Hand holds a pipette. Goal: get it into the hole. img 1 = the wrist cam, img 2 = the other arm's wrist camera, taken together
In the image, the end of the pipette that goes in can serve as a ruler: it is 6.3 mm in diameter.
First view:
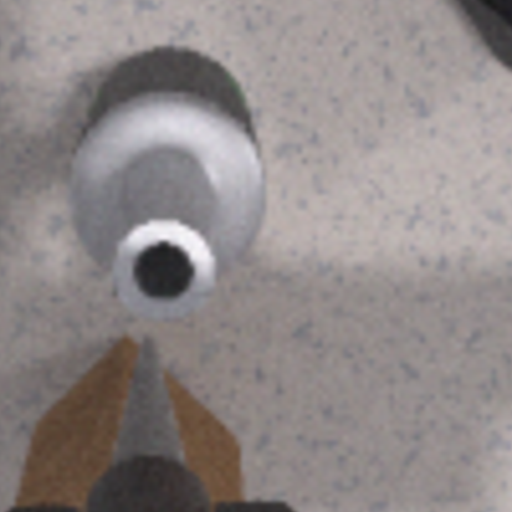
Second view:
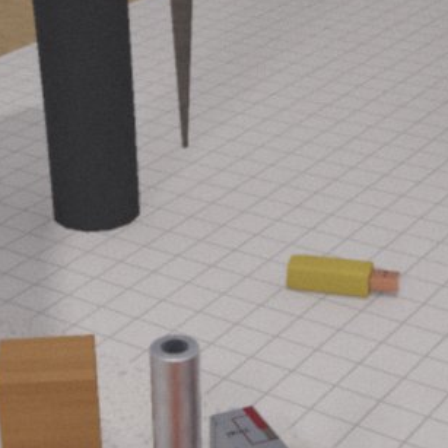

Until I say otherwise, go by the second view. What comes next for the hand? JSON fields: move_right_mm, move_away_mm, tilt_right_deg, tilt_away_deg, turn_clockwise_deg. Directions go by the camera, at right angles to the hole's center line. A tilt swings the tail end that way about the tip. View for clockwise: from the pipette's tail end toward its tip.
{"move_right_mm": -3.4, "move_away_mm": 2.0, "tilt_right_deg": 0, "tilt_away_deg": 1, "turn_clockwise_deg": 0}
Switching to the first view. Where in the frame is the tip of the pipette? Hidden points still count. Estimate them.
(148, 344)
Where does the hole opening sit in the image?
(163, 271)
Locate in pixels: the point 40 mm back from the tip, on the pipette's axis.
(148, 476)
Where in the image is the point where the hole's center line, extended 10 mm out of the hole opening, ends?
(162, 290)
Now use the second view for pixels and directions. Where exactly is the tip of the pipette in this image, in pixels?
(185, 147)
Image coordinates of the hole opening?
(174, 346)
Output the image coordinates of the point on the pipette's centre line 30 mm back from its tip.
(181, 7)
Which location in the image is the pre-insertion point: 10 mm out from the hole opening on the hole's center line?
(173, 309)
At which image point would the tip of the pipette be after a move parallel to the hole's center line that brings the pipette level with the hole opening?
(189, 350)
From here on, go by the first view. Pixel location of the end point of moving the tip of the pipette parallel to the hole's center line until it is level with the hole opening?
(155, 236)
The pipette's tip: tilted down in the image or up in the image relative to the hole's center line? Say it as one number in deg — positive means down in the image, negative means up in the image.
1
